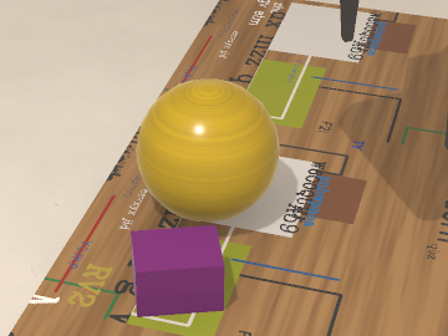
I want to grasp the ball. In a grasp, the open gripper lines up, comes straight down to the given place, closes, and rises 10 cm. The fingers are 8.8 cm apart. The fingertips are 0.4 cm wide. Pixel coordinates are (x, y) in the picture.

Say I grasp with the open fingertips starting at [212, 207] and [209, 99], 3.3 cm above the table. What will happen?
It's held firmly, and lifts cleanly.
